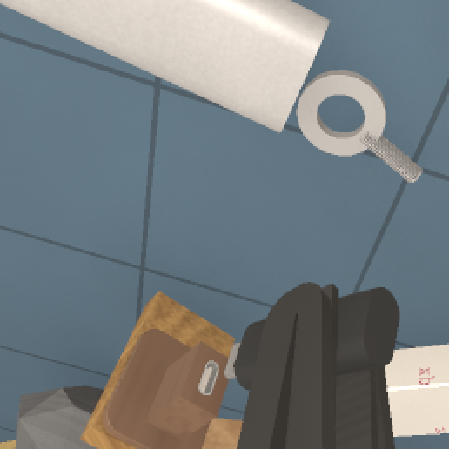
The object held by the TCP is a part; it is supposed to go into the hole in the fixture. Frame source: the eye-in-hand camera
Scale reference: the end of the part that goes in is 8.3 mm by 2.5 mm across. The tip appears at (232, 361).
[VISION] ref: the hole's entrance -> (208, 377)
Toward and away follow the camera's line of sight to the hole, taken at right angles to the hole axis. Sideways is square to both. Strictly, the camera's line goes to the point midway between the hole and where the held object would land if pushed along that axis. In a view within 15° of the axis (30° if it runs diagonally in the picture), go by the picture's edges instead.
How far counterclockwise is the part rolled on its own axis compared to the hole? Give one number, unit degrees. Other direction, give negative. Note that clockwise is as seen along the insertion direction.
+7

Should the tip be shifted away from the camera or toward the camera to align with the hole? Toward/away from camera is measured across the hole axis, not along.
away

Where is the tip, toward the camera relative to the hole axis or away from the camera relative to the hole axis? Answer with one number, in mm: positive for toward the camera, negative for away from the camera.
+1.7

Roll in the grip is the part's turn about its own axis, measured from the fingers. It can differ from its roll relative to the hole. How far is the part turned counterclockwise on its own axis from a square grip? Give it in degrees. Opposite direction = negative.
+7

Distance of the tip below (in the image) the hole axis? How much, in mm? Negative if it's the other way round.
+0.1

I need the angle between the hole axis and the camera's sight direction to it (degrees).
40 degrees

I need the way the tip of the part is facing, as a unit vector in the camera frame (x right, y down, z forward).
[-0.73, 0.24, 0.64]

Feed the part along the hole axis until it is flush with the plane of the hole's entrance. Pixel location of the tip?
(204, 381)

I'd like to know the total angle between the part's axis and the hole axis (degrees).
15 degrees
